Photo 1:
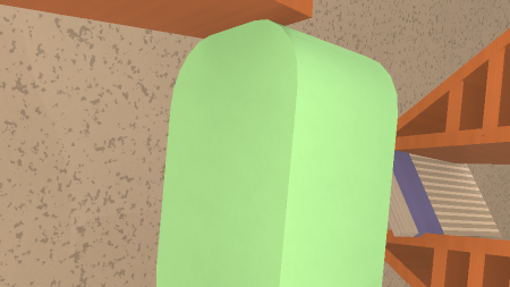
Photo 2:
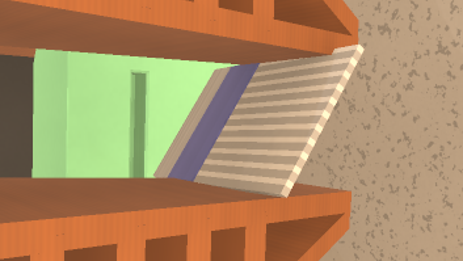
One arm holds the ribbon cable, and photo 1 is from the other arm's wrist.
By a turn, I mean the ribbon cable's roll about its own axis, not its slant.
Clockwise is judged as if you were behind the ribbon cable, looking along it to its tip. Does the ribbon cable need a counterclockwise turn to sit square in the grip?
yes
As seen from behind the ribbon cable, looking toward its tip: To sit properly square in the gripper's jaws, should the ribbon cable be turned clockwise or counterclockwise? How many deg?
counterclockwise, 31 deg
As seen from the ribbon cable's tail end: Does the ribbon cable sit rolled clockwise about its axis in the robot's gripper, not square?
yes
